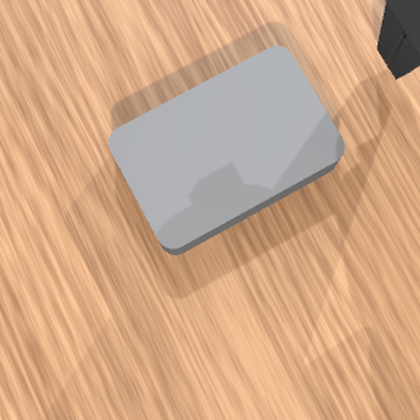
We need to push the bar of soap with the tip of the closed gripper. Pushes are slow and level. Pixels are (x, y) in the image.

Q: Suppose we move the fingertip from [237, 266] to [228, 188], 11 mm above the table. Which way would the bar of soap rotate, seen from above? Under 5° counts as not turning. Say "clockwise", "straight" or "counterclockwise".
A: straight
